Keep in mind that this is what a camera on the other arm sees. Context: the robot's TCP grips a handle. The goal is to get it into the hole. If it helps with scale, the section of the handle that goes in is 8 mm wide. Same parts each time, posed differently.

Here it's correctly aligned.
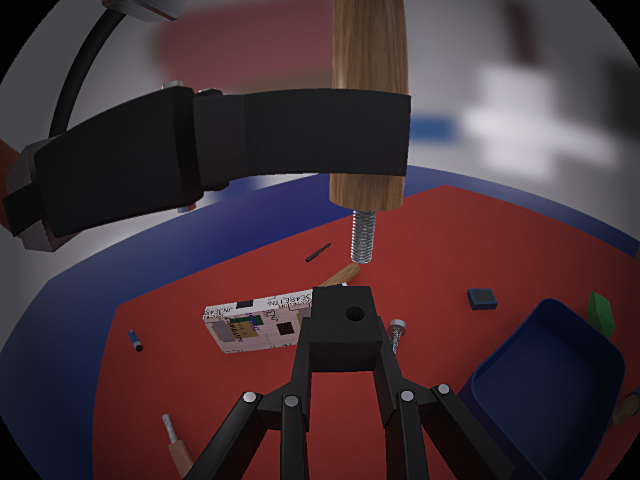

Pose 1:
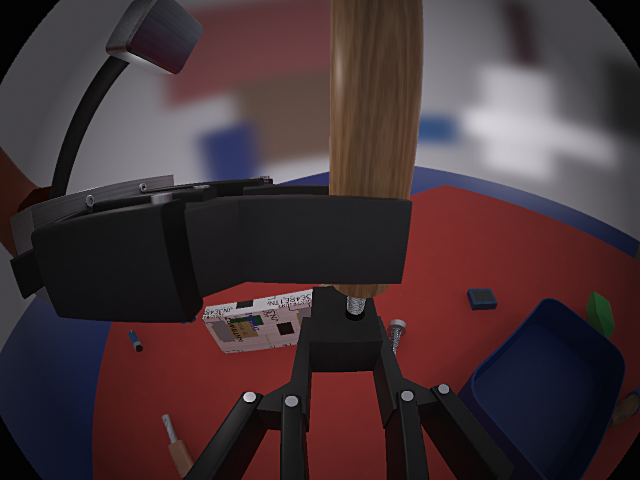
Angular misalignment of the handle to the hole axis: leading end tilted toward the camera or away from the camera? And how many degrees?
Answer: Away, 11 degrees

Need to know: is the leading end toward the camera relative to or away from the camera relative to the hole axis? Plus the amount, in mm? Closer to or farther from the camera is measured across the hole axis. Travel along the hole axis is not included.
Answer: Away, 2 mm
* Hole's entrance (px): [354, 313]

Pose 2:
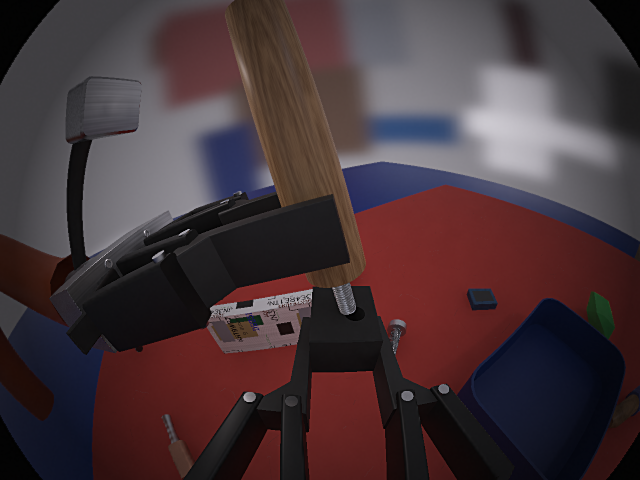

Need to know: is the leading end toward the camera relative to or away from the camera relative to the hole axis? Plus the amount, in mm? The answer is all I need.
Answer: Away, 1 mm
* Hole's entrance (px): [354, 313]

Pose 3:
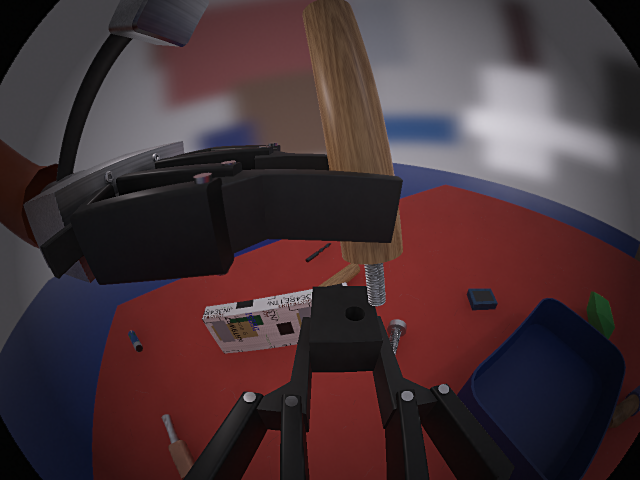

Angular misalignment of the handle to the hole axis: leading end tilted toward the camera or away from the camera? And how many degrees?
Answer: Toward, 9 degrees
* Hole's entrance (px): [354, 313]

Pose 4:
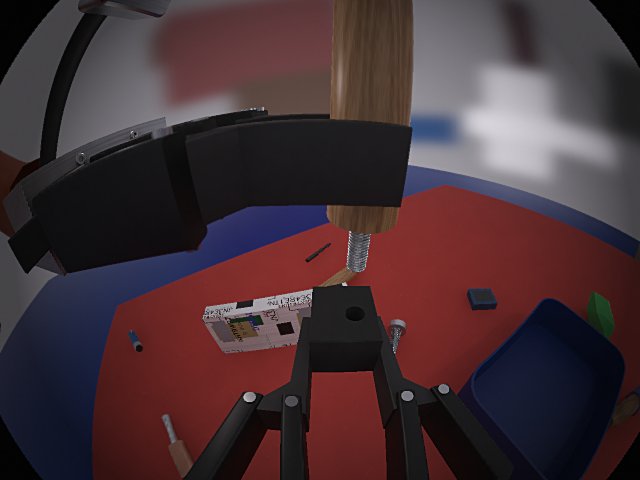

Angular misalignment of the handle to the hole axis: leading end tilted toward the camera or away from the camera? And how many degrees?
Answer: Away, 7 degrees

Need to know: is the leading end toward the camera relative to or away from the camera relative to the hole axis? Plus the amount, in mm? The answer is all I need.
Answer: Away, 3 mm
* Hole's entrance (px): [354, 313]

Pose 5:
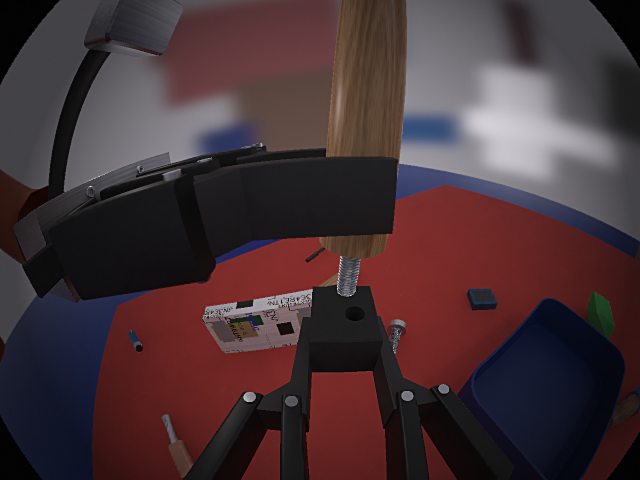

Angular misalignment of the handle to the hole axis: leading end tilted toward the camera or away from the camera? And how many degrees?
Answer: Toward, 1 degree
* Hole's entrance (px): [354, 313]
